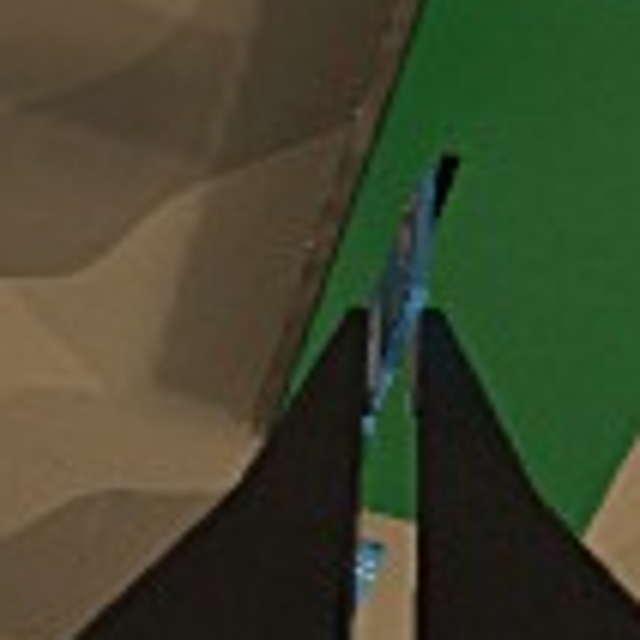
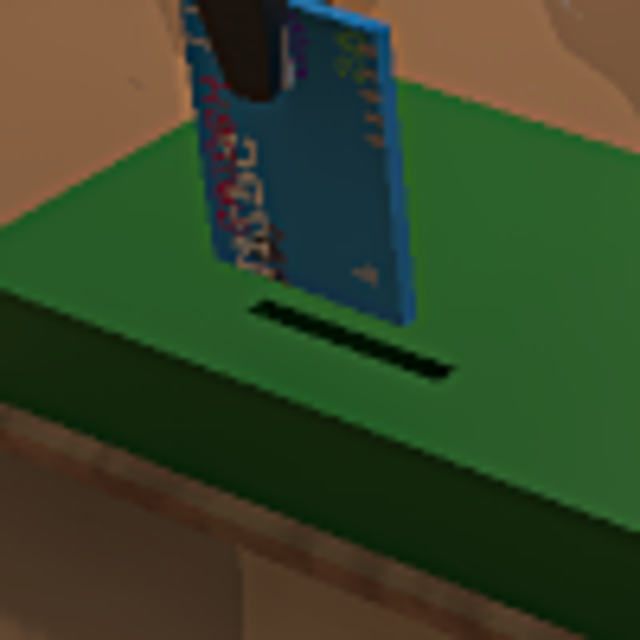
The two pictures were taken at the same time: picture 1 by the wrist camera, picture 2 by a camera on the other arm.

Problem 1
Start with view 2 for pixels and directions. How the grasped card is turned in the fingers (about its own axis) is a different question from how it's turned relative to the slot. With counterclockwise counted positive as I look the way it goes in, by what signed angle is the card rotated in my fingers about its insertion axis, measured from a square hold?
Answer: -18°
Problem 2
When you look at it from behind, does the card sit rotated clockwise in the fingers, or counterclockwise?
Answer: clockwise
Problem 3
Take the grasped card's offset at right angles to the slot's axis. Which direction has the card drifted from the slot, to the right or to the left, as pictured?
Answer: It has drifted to the left.
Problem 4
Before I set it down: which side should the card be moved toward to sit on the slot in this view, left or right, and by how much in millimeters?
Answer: Right, 3 millimeters
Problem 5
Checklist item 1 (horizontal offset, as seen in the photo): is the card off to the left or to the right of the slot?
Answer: Left
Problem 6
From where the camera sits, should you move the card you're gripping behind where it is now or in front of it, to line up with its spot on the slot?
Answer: Behind
